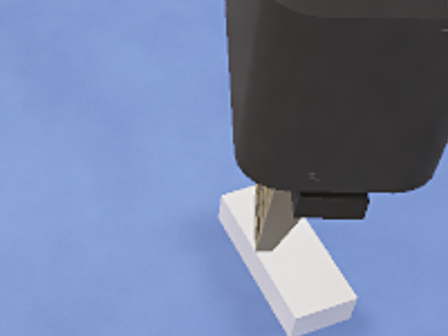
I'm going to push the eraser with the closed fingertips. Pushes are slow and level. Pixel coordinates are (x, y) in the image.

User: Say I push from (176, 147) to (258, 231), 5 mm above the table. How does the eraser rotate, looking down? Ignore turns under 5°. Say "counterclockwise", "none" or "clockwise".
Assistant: none
